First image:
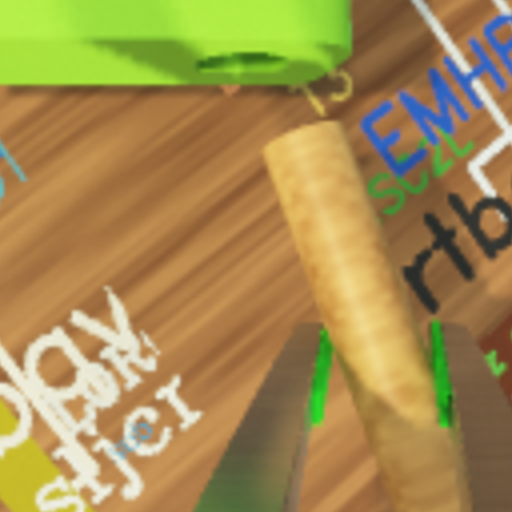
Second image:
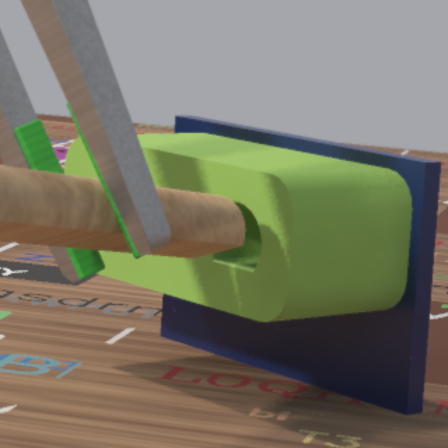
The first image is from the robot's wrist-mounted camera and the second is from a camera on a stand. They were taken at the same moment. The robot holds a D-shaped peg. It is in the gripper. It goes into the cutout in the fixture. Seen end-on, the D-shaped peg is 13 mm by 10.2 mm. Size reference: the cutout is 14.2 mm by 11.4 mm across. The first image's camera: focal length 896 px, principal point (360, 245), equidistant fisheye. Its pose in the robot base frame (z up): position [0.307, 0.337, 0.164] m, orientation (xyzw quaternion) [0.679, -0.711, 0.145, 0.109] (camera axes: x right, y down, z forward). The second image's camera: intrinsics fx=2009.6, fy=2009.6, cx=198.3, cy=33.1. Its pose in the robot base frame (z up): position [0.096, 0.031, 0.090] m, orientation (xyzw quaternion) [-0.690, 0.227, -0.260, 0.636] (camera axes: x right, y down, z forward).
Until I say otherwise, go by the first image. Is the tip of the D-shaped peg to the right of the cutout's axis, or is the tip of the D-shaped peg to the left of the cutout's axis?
Right

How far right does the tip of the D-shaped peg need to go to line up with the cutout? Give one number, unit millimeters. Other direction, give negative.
-8.7

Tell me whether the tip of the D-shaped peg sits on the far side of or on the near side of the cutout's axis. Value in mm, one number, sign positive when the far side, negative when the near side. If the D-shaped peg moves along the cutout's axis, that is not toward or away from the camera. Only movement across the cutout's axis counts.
-1.4

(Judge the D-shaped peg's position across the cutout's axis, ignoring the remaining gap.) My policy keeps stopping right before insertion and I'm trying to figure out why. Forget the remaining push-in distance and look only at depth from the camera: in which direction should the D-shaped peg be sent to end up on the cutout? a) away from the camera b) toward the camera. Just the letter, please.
a

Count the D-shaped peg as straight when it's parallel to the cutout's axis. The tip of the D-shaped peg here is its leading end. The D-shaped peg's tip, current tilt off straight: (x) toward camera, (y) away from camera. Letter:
y

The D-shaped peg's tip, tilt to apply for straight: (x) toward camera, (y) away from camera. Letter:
x

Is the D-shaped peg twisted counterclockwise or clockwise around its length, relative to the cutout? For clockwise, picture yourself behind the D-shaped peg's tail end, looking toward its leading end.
Counterclockwise

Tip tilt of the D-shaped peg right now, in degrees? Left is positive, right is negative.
+17°

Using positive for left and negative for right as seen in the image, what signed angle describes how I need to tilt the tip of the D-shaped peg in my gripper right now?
-17°
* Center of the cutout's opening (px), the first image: (242, 65)
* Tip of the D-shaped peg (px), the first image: (302, 137)
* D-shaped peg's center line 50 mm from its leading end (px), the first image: (418, 452)
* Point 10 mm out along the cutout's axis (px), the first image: (244, 128)
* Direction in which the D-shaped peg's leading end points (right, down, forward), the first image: [-0.35, -0.93, 0.09]
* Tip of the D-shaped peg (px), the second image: (214, 231)
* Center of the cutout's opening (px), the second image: (234, 241)
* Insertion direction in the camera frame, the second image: [0.76, 0.02, 0.65]
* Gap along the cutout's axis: 12.1 mm
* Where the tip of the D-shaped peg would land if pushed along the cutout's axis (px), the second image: (264, 228)
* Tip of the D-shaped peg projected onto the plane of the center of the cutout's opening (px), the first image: (298, 60)
